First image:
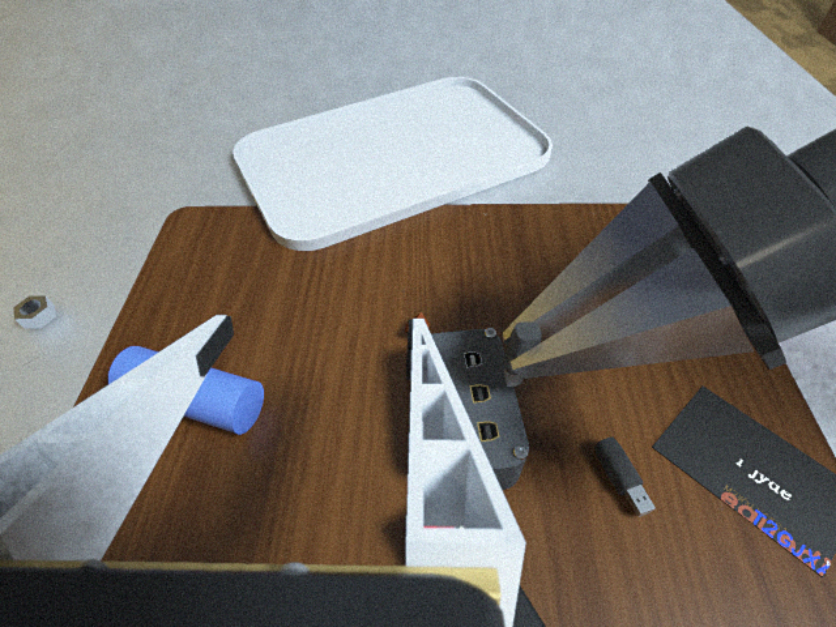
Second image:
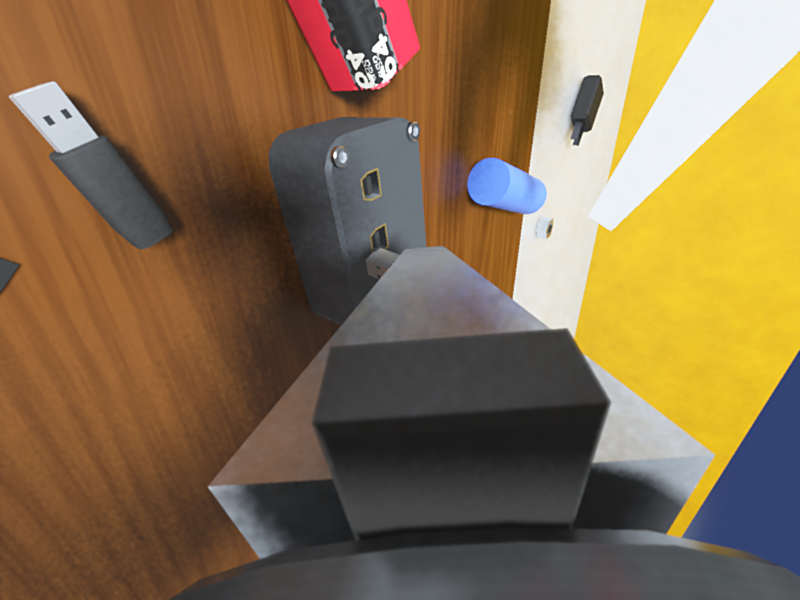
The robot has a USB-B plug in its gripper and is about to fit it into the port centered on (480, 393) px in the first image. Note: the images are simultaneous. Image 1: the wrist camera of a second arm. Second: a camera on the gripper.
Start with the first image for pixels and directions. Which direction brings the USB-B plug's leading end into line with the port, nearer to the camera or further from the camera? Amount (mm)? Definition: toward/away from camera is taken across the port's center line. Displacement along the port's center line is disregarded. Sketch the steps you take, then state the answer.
The first image: leading end at [512, 379], port at [480, 393]
The second image: leading end at [374, 262], port at [379, 239]
Let g be the gap along the axis, d the offset away from the first image's camera, and s the offset to the right in the first image
s ≈ 14.1 mm
In the first image it looks 9.3 mm out along the axis: 0.5 g + 0.86 d - 0.05 s = 9.3
In the second image it looks 0.1 mm out along the axis: 0.77 g + 0.12 d - 0.63 s = 0.1
Solving: g = 10.8 mm, d = 5.3 mm
Answer: Nearer, 5.3 mm
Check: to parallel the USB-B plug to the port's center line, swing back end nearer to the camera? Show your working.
If it were straight, the USB-B plug would be seen about 32° from end-on
It's seen about 36° from end-on
Its back end leans 36 - 32 = 4° further from the camera, so its leading end points nearer to the camera
Answer: Yes
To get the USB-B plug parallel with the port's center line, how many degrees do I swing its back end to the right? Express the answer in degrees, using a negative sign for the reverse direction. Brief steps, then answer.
Leading end at [512, 379]
30 mm back along its center line: [524, 341]
If it were straight, that would be at [521, 343]
The difference has a component of 3.1 px to the right
At about 2.3 px/mm, that's 3.1 / 2.3 = 1.3 mm
Its back end leans asin(1.3 / 30) = 2° that way, so its leading end points to the left
Answer: -2
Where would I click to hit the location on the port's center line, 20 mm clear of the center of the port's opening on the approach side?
[483, 372]
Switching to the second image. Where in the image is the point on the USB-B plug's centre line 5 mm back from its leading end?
[384, 266]
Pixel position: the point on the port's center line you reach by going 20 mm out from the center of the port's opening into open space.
[421, 250]
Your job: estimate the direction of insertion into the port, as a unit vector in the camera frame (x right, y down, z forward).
[-0.79, -0.28, 0.55]
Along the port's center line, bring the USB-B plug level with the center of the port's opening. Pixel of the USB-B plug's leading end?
[351, 255]
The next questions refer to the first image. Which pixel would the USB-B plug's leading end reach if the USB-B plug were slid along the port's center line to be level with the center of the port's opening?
[509, 390]
